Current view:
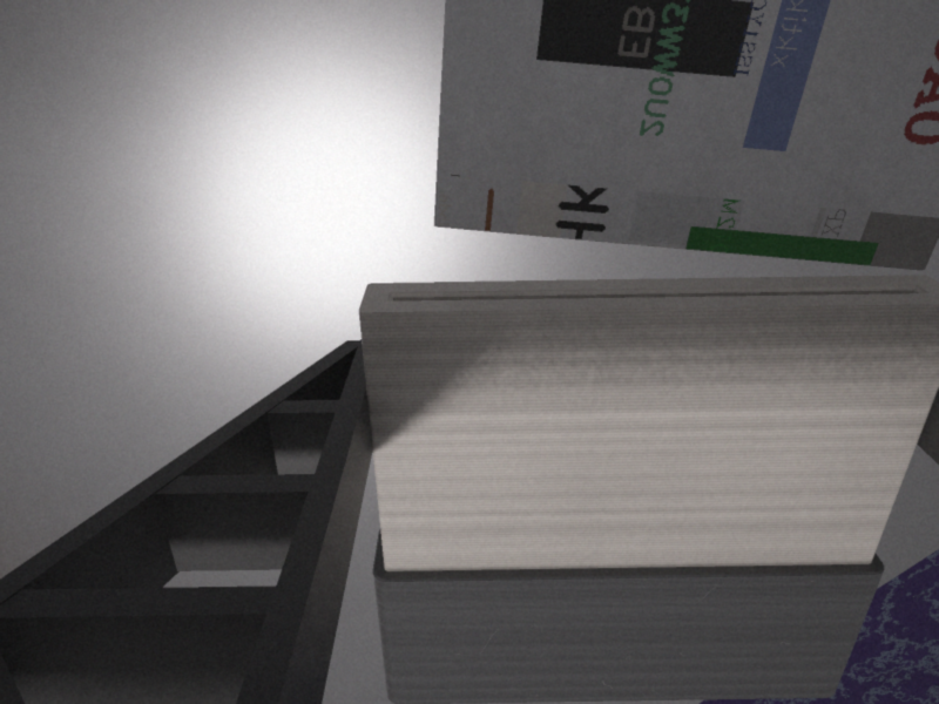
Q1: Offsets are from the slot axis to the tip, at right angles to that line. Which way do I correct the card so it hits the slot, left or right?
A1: left
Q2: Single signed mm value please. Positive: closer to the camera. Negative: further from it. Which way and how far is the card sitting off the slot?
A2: -7
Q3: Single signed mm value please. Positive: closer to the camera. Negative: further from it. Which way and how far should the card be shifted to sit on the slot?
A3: 7
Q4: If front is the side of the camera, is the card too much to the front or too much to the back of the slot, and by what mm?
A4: Too much to the back, 7 mm.
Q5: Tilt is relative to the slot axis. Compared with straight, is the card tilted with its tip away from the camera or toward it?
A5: It's tilted with its tip toward the camera.
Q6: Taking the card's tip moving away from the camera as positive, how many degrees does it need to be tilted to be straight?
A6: 2°
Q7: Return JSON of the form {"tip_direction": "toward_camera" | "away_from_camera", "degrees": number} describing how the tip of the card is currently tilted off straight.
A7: {"tip_direction": "toward_camera", "degrees": 2}
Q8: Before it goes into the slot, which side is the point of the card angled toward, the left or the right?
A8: It's angled toward the left.
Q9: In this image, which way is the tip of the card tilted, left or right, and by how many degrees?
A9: Left, 5 degrees
